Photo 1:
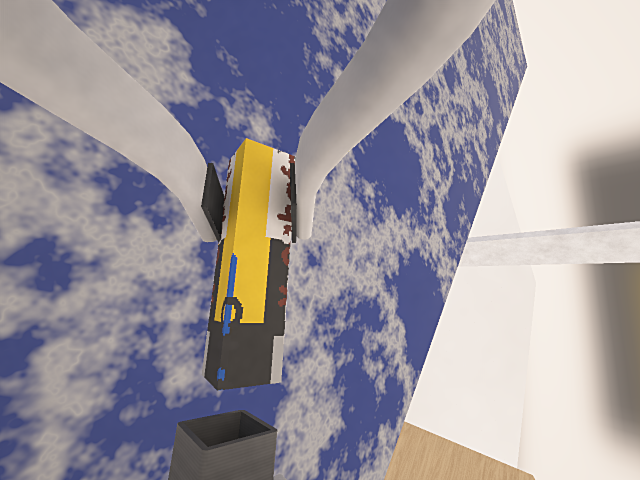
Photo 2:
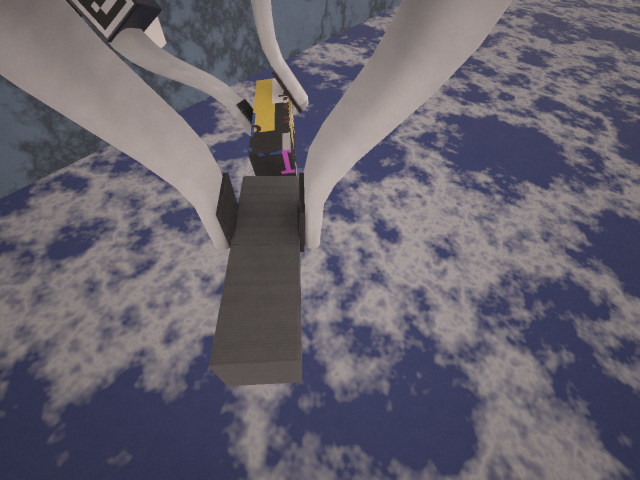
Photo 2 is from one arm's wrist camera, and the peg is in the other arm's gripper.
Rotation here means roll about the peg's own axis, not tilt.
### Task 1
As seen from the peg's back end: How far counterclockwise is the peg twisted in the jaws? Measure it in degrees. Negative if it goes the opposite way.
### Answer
28.4

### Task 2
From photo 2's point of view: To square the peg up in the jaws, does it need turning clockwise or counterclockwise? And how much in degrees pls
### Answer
28.4° counterclockwise

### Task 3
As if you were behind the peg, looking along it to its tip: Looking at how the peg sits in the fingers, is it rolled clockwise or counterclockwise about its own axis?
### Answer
counterclockwise

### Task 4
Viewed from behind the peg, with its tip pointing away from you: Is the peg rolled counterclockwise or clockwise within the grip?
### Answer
counterclockwise
